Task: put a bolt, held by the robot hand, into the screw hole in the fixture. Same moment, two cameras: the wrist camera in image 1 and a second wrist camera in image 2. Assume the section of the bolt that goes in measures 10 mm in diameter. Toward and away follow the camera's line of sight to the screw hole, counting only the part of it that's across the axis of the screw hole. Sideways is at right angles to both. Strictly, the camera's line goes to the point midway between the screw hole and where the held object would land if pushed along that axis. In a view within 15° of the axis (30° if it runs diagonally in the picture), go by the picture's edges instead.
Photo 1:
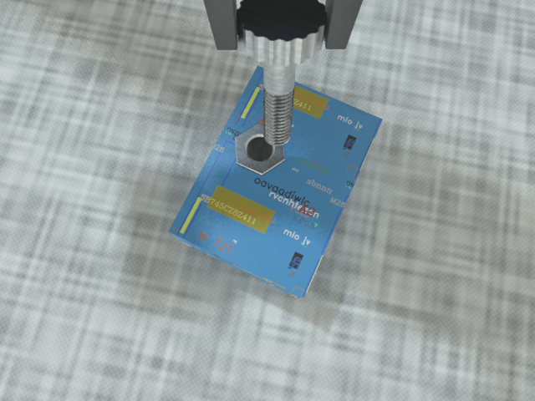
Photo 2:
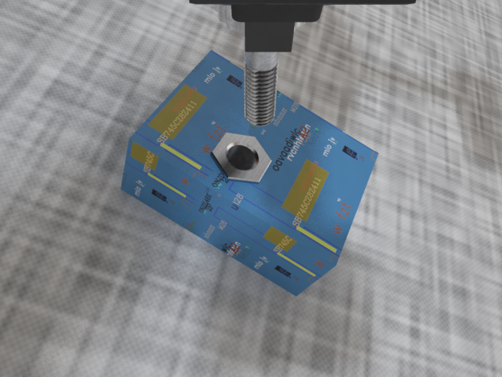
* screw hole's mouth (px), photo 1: x=259, y=148
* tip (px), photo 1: x=277, y=136
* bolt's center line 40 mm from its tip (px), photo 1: x=280, y=40
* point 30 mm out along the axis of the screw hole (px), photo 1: x=259, y=114
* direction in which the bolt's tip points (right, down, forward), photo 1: [0.00, 0.53, 0.85]
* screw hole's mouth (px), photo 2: x=242, y=156
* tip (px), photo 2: x=259, y=115
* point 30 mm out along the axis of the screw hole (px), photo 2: x=273, y=98
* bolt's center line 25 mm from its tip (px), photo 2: x=261, y=56
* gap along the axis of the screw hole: 14.8 mm
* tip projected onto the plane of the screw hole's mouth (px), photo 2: x=245, y=142
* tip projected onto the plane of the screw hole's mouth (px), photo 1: x=275, y=150
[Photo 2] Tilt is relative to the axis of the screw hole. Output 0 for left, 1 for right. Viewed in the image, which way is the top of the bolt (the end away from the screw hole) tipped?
0
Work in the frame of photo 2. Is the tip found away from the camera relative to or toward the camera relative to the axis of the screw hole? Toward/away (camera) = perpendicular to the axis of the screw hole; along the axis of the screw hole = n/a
away
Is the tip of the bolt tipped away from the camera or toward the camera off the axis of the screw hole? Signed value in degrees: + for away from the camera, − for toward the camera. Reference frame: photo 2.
7
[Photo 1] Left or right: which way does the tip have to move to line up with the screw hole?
left
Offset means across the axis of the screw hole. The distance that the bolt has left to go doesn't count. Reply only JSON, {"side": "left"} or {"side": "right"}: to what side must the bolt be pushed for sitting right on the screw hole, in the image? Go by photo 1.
{"side": "left"}
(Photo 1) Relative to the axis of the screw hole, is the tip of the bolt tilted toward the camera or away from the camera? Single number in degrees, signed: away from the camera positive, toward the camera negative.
-18
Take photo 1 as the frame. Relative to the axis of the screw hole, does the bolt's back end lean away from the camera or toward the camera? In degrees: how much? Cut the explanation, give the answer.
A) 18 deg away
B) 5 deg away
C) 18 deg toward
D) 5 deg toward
A
